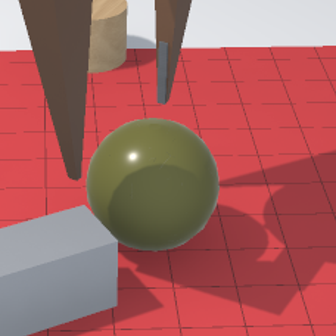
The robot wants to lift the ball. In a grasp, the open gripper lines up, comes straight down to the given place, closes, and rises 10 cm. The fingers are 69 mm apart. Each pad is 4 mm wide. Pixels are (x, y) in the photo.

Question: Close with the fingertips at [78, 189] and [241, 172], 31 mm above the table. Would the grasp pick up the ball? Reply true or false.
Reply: true
